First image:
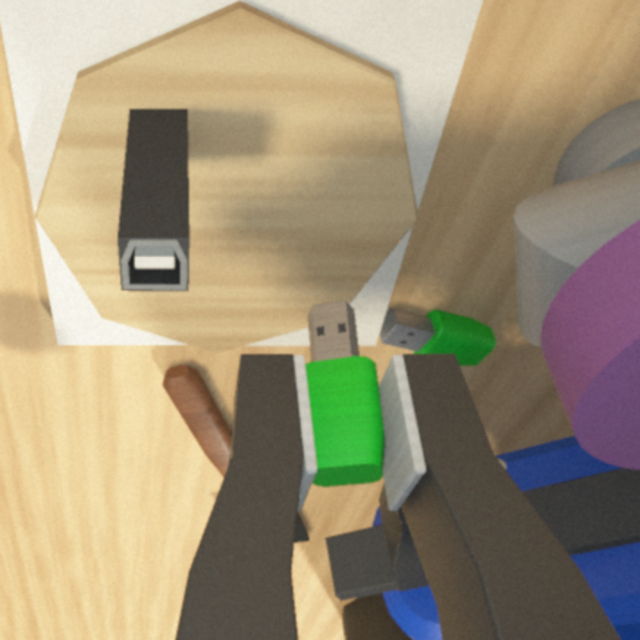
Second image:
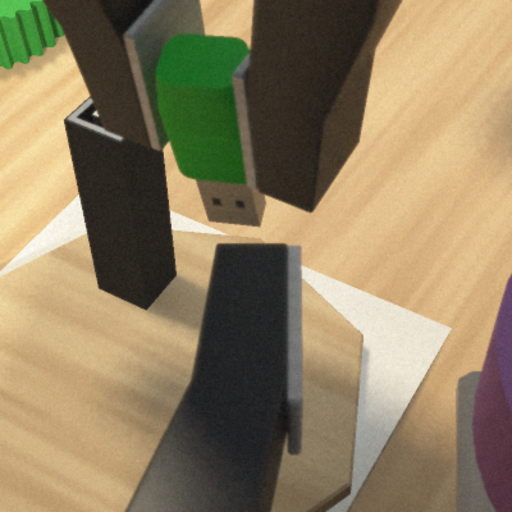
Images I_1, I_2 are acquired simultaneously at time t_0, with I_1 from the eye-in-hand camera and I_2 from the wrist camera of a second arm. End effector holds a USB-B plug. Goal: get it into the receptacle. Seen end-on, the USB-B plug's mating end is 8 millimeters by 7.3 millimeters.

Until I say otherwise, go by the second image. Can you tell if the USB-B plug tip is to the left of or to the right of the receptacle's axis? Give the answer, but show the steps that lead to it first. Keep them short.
Tip at (239, 205), receptacle at (111, 113)
Gap along the axis ≈ 1.2 mm
Pushed straight in, it lands at (240, 211)
Its miss has a component of 118.2 px right
Scale that way ≈ 6.28 px/mm
Offset = 118.2 / 6.28 = 18.8 mm
So: Right

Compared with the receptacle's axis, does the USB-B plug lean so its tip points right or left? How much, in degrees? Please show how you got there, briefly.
Tip at (239, 205)
30 mm back along its center line: (202, 63)
If it were straight, that would be at (235, 32)
The difference has a component of 36.3 px left
At about 7.99 px/mm, that's 36.3 / 7.99 = 4.5 mm
Its back end leans asin(4.5 / 30) = 9° that way, so its tip points right
So: Right, 9°

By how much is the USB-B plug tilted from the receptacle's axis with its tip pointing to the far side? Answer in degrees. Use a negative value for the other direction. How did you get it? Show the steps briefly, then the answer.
Tip at (239, 205)
30 mm back along its center line: (202, 63)
If it were straight, that would be at (235, 32)
The difference has a component of 23.8 px to the near side
At about 4.74 px/mm, that's 23.8 / 4.74 = 5.0 mm
Its back end leans asin(5.0 / 30) = 10° that way, so its tip points to the far side
So: 10

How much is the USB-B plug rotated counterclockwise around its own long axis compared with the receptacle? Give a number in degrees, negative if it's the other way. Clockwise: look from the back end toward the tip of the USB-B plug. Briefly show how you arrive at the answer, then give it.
Across its tip, its midline runs from (214, 202) to (265, 208)
Matched to the receptacle, that would run from (217, 196) to (262, 214)
So it's rolled about 17° counterclockwise
So: 17

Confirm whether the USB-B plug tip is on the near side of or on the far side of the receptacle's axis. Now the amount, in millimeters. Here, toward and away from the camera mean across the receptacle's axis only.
Near side, 26.0 mm

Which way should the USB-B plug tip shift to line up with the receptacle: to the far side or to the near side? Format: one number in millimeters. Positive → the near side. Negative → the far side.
-26.0

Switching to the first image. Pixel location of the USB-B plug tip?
(330, 313)

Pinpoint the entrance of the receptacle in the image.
(154, 265)

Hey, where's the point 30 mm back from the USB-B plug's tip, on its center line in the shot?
(345, 472)

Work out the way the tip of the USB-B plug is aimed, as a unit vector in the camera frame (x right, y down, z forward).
[0.02, -0.89, 0.45]

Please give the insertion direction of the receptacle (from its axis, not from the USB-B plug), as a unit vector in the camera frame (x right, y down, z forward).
[0.00, -0.77, 0.64]

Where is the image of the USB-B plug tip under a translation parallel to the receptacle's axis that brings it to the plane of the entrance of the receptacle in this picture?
(330, 309)

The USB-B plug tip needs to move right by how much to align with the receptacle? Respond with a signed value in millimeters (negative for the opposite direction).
-29.0

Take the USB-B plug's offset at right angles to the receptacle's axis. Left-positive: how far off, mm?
-29.0 mm
